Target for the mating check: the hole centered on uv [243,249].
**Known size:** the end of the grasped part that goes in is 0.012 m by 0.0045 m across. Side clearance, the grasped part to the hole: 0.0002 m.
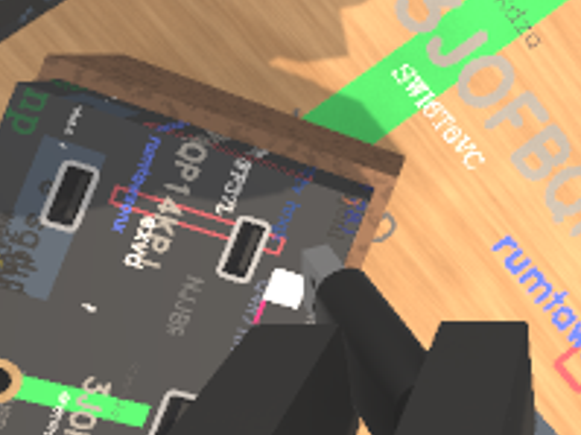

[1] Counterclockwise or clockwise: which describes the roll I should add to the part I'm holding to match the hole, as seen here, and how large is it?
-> Clockwise, 24°.
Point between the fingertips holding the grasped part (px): (399, 374)
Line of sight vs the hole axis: 20 degrees
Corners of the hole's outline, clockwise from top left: (242, 219), (266, 227), (244, 278), (221, 271)

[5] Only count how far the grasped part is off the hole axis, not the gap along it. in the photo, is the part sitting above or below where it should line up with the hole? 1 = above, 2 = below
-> 1

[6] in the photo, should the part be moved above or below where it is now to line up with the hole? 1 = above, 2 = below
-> 2
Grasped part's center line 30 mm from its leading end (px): (386, 375)
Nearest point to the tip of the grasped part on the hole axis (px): (184, 309)

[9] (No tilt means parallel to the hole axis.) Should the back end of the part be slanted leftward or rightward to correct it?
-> It should be slanted leftward.

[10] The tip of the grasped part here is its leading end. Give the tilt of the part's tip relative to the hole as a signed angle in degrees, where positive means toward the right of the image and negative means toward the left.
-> -27°
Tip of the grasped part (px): (315, 274)
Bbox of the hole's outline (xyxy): [221, 219, 266, 278]
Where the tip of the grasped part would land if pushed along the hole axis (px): (344, 224)
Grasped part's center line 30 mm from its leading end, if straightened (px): (279, 338)

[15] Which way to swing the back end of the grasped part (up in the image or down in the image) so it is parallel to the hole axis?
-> Up

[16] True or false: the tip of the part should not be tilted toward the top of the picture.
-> True
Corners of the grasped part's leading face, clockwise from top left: (301, 249), (327, 243), (329, 298), (303, 306)
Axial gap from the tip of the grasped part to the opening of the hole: 38.9 mm
